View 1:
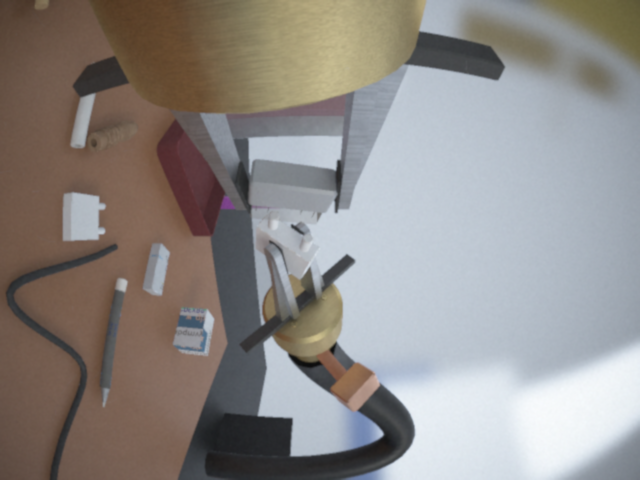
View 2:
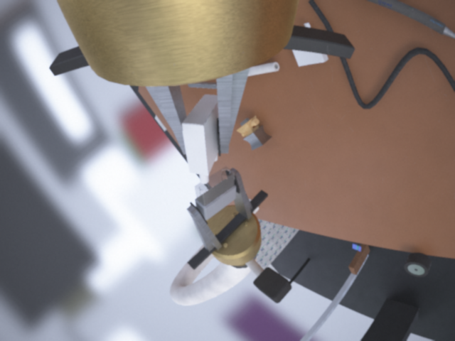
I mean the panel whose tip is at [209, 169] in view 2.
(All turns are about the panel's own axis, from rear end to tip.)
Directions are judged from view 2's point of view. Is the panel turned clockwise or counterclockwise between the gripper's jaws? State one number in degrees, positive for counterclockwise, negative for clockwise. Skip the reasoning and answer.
-14
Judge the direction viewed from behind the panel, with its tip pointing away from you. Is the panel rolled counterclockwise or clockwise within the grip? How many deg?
Clockwise, 14°
